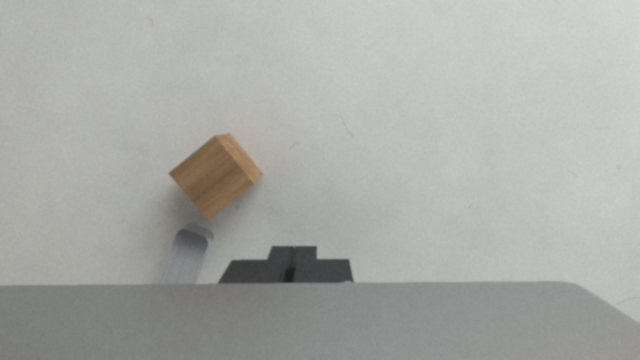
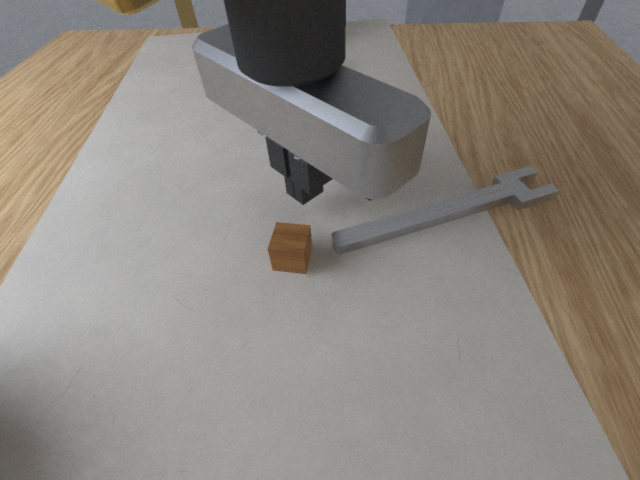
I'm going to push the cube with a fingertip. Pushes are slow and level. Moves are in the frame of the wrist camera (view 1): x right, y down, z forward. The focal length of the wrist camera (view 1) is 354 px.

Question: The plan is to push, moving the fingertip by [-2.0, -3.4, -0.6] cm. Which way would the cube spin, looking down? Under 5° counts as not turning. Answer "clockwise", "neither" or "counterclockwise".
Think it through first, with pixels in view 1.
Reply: The push goes from [294, 268] to [241, 183].
In view 1, it goes mostly up.
The center of mass is at [219, 173].
The push's line passes right of the center of mass.
Pushing up, right of the center of mass, turns it counterclockwise.
Answer: counterclockwise

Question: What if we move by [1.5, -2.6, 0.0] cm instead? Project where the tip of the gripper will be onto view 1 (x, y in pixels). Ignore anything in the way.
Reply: [331, 203]

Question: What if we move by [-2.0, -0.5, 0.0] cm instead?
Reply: [244, 255]

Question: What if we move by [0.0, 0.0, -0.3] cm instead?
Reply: [294, 271]
